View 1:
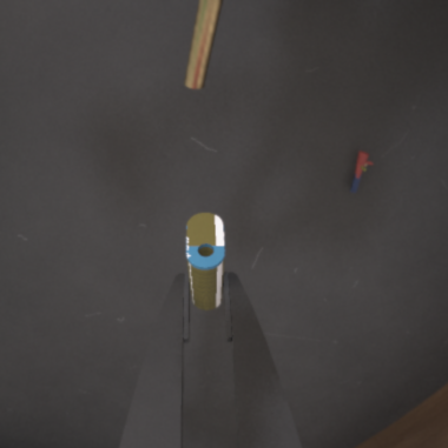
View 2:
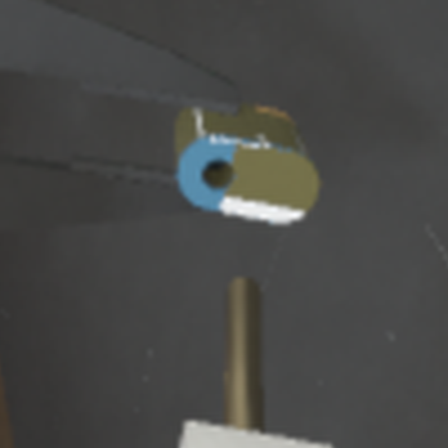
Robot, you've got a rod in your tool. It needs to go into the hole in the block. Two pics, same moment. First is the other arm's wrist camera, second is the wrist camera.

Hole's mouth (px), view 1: (205, 250)
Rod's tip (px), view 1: (194, 84)
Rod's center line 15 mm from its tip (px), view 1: (205, 27)
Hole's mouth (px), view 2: (218, 175)
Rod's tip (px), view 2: (244, 291)
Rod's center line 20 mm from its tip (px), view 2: (244, 373)
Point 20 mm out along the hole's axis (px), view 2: (224, 205)
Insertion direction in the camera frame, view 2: [-0.05, -0.50, 0.87]
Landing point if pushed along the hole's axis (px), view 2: (219, 166)
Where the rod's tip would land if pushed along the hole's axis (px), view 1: (201, 250)

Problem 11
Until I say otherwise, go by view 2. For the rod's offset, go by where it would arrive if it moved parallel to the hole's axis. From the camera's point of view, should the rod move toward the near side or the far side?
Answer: Toward the far side.

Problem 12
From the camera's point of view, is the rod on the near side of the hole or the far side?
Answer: The near side.

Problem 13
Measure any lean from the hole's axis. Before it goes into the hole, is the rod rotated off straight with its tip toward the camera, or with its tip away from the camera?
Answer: It's rotated with its tip toward the camera.

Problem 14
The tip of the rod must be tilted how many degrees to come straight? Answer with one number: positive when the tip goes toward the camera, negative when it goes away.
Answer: -10°
